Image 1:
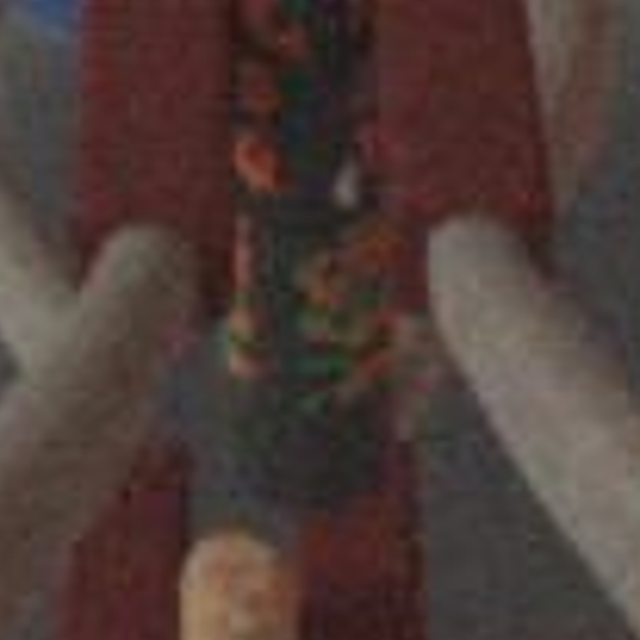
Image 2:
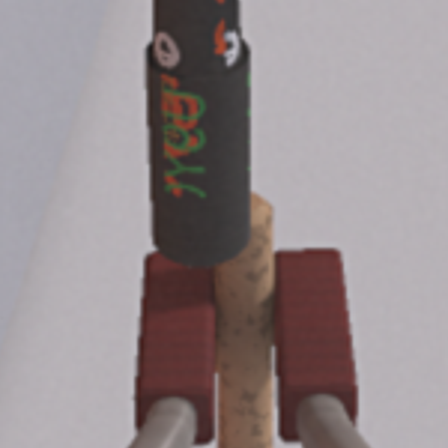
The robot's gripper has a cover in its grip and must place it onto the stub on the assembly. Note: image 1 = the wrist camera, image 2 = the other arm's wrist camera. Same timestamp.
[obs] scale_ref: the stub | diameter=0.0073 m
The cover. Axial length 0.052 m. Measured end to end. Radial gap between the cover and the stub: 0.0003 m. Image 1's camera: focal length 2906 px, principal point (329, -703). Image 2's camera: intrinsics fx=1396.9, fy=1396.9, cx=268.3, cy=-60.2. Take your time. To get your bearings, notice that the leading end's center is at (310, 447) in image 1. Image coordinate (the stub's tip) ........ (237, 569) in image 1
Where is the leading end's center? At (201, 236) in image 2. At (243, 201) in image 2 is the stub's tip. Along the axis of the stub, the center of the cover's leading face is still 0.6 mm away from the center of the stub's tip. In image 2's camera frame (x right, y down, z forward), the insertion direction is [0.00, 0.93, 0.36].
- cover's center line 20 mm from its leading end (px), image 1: (306, 222)
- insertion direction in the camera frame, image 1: [0.00, 0.85, 0.53]
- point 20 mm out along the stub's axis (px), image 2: (242, 51)
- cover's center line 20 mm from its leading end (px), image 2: (198, 88)
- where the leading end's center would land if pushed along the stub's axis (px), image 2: (201, 241)
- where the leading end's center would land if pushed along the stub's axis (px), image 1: (310, 453)
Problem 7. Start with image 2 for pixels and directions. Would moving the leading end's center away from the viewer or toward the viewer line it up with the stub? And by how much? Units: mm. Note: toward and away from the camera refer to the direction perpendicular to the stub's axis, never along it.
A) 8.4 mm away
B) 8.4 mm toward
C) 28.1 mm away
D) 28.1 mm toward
A
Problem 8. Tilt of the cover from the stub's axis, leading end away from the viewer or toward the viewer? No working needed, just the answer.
away
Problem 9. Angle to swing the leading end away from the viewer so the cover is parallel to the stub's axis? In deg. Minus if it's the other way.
-5
